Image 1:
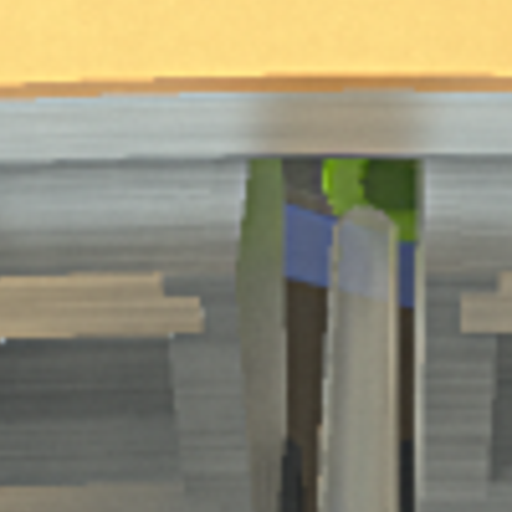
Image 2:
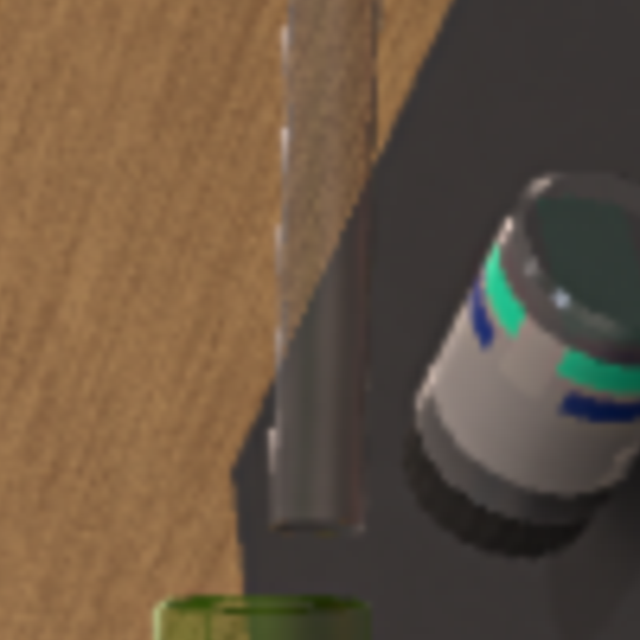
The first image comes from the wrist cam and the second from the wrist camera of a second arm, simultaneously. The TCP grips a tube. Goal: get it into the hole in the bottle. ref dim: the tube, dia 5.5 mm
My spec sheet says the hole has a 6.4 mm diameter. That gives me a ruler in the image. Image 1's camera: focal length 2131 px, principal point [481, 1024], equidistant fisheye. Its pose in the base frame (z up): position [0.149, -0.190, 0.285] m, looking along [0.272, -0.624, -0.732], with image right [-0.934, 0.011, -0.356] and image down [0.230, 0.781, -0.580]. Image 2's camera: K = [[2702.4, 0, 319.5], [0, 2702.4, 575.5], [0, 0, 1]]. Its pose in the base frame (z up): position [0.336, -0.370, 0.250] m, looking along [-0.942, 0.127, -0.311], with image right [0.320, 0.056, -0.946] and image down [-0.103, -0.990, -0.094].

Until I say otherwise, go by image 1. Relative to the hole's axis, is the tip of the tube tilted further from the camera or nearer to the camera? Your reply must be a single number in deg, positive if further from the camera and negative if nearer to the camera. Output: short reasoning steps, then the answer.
Tip at [364, 235]
30 mm back along its center line: [358, 430]
If it were straight, that would be at [342, 421]
The difference has a component of 7.7 px further from the camera
At about 11.49 px/mm, that's 7.7 / 11.49 = 0.7 mm
Its rear end leans asin(0.7 / 30) = 1° that way, so its tip points nearer to the camera
=> -1
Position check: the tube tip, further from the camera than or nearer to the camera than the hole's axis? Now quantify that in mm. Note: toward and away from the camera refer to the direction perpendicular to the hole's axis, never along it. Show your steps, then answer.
Image 1: tip at [364, 235], hole at [397, 180]
Image 2: tip at [318, 528], hole at [263, 604]
Let g be the gap along the axis, d the offset away from image 1's camera, and s the offset to the right in image 1
s ≈ -2.2 mm
In image 1 it looks 5.0 mm out along the axis: 0.43 g + 0.9 d + 0.01 s = 5.0
In image 2 it looks 4.4 mm out along the axis: 1.0 g + 0.02 d - 0.1 s = 4.4
Solving: g = 4.1 mm, d = 3.6 mm
=> Further, 3.6 mm
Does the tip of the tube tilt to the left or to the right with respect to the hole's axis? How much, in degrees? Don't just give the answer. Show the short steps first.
Tip at [364, 235]
30 mm back along its center line: [358, 430]
If it were straight, that would be at [342, 421]
The difference has a component of 17.2 px to the right
At about 13.75 px/mm, that's 17.2 / 13.75 = 1.3 mm
Its rear end leans asin(1.3 / 30) = 2° that way, so its tip points to the left
=> Left, 2°
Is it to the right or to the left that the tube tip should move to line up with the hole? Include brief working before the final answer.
Tip at [364, 235], hole at [397, 180]
Gap along the axis ≈ 4.1 mm
Pushed straight in, it lands at [367, 214]
Its miss has a component of 25.7 px to the left
Scale that way ≈ 11.76 px/mm
Offset = 25.7 / 11.76 = 2.2 mm
=> Right
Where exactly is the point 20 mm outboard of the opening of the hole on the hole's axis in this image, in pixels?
[386, 290]
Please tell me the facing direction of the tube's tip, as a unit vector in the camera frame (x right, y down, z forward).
[-0.03, -0.76, 0.65]
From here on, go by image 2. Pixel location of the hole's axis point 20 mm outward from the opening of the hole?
[264, 268]
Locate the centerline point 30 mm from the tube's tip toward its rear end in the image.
[332, 29]
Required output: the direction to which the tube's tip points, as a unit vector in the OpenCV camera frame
[-0.03, 0.99, -0.15]
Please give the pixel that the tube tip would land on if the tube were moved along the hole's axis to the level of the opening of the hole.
[318, 599]
